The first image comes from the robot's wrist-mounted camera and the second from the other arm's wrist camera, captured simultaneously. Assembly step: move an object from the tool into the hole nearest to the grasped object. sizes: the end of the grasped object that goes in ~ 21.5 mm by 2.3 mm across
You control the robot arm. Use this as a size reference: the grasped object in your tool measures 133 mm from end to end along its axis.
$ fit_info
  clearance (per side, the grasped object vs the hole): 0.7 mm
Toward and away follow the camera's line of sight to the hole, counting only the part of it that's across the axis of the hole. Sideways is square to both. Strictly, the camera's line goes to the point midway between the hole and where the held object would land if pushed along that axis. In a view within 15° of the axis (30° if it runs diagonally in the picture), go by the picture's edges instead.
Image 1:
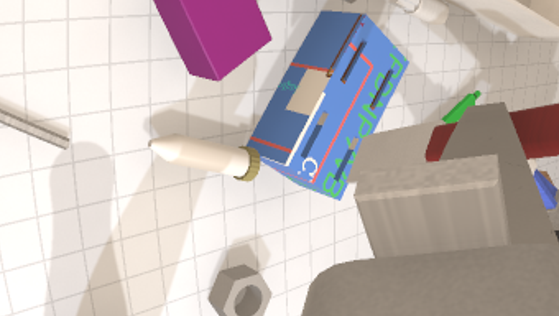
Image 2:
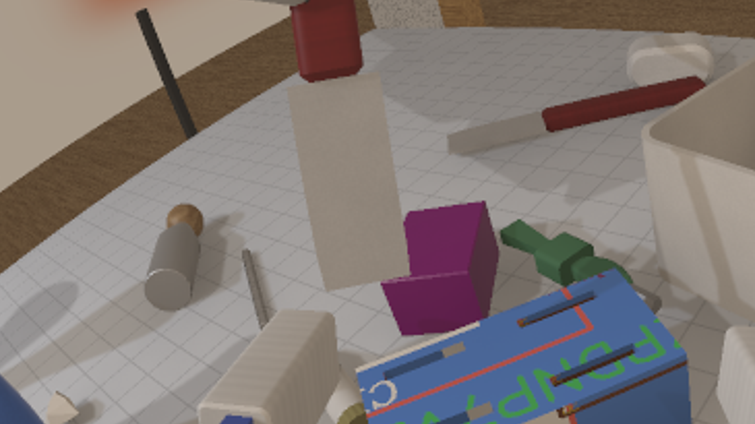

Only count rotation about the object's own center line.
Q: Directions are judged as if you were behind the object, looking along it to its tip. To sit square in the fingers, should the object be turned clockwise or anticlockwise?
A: Clockwise
